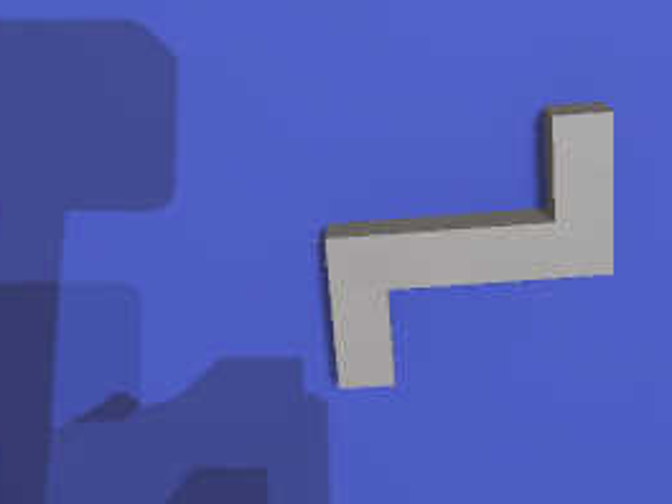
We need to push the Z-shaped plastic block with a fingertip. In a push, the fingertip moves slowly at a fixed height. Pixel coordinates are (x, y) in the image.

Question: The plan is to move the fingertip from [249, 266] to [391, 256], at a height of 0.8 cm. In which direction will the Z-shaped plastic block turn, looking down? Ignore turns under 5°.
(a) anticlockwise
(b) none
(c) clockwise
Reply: b
